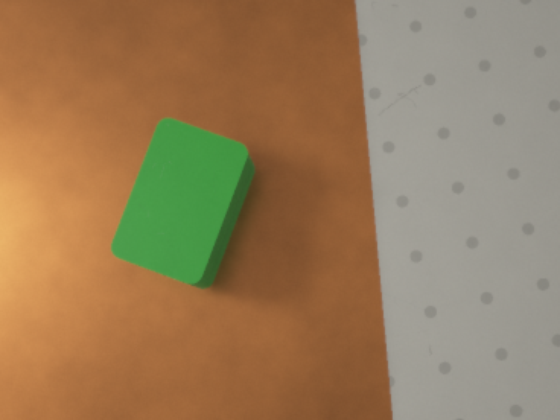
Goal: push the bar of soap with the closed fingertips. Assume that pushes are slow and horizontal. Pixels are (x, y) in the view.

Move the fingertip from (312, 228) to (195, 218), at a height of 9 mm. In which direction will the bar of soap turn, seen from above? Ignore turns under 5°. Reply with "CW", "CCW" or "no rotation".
CW
